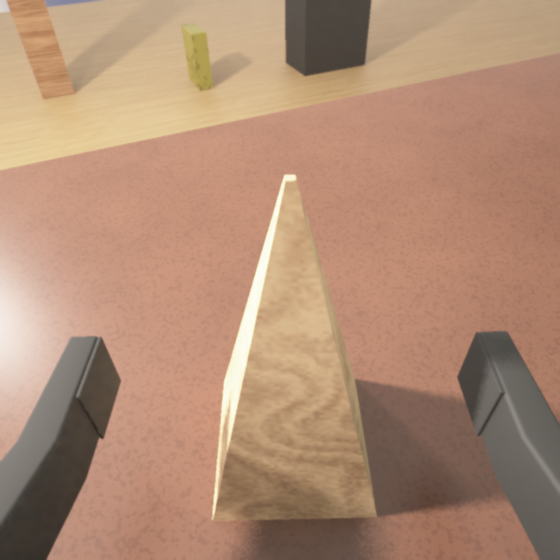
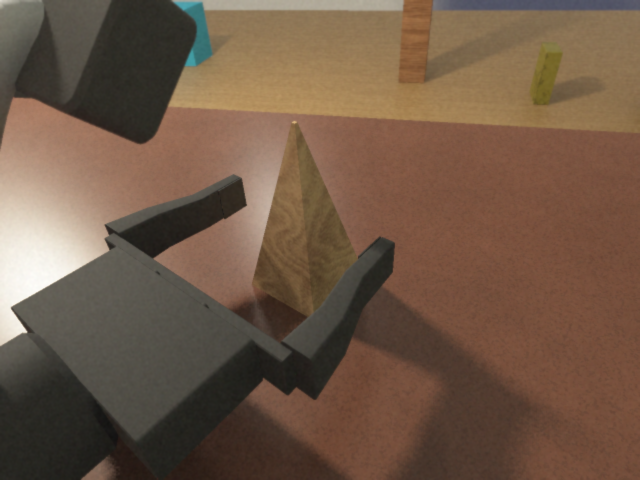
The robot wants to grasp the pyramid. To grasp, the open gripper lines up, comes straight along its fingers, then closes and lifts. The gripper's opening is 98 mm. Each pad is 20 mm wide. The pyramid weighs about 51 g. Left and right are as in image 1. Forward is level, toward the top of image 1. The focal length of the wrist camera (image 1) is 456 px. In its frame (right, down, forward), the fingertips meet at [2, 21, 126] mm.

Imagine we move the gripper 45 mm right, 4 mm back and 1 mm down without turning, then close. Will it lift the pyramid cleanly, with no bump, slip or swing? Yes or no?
No
